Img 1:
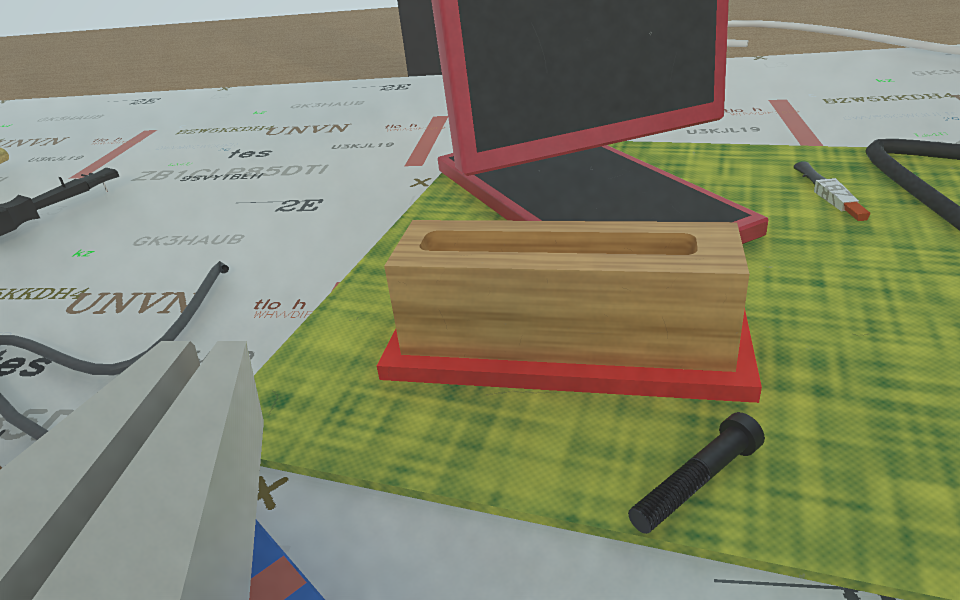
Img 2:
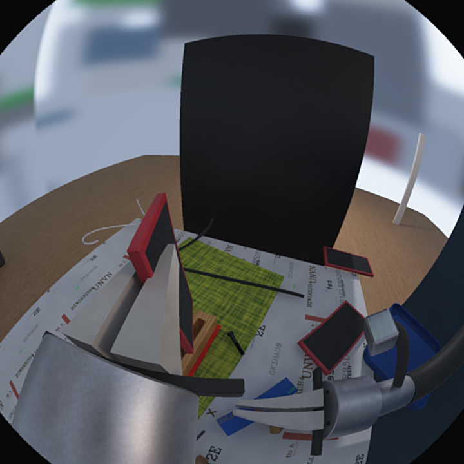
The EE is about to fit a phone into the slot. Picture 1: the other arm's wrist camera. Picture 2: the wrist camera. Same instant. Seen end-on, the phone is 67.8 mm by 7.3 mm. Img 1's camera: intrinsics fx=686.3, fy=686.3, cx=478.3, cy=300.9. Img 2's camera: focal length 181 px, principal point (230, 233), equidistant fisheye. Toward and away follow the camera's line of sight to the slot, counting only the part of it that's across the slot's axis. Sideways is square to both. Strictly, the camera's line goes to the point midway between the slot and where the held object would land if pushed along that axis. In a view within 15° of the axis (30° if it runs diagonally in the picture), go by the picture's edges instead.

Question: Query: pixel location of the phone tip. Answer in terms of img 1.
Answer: (594, 144)
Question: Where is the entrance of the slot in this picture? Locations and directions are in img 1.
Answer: (553, 242)
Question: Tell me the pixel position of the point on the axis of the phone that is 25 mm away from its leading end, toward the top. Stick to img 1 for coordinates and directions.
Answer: (588, 33)
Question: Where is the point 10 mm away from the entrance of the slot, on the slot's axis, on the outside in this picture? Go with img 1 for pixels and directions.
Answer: (552, 207)
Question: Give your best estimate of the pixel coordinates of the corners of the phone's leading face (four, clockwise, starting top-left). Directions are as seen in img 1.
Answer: (459, 170), (706, 116), (720, 120), (466, 176)
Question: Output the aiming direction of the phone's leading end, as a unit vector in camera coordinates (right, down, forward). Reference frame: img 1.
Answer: [0.12, 0.88, 0.46]
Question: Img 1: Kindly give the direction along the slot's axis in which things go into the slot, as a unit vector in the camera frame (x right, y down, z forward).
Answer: [0.09, 0.84, 0.54]
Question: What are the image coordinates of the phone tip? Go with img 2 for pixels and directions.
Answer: (189, 325)
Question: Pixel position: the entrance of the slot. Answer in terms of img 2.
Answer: (187, 341)
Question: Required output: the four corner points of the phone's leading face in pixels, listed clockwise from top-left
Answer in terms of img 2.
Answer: (187, 301), (192, 300), (193, 353), (187, 353)
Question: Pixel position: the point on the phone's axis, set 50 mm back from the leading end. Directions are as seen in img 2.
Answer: (178, 299)
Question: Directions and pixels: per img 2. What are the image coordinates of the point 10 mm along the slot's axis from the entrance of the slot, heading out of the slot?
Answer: (186, 338)
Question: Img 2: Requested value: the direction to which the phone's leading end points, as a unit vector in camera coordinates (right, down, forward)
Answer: [0.03, 0.82, 0.57]
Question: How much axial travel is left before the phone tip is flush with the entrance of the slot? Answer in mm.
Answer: 26.7 mm
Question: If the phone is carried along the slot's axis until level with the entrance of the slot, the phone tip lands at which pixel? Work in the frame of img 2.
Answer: (192, 335)
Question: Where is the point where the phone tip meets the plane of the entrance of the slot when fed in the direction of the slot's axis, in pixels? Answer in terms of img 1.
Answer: (594, 243)
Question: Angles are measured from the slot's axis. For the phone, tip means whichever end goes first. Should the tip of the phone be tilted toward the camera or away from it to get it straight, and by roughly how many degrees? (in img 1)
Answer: Away from the camera, 5°
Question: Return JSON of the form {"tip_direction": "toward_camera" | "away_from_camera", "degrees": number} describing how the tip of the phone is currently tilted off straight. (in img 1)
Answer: {"tip_direction": "toward_camera", "degrees": 5}
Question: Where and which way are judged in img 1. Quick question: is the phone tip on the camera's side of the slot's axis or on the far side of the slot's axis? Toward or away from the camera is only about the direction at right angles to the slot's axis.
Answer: camera's side
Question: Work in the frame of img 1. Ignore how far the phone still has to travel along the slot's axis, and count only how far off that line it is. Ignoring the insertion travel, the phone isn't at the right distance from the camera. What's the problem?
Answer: It's too close to the camera.
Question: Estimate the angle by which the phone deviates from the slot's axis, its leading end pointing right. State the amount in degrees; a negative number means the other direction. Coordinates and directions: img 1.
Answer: 2
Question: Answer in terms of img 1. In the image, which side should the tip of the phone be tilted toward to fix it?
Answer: Left
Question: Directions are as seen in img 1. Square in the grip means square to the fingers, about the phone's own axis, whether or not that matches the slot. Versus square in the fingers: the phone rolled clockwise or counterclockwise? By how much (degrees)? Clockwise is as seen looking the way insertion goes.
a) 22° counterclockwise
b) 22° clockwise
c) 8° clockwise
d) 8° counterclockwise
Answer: d
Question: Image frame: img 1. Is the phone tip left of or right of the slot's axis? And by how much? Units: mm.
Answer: right, 10.4 mm
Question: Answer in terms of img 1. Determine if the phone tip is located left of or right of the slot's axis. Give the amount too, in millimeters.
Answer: right, 10.4 mm
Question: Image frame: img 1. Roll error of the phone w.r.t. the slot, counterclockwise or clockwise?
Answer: counterclockwise
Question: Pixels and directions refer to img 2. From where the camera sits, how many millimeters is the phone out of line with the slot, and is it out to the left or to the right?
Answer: 7.7 mm, to the right
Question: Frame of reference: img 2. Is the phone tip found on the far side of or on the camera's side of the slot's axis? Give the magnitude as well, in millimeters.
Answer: far side, 7.1 mm
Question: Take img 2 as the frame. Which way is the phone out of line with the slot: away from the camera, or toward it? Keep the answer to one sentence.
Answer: It is out of line away from the camera.
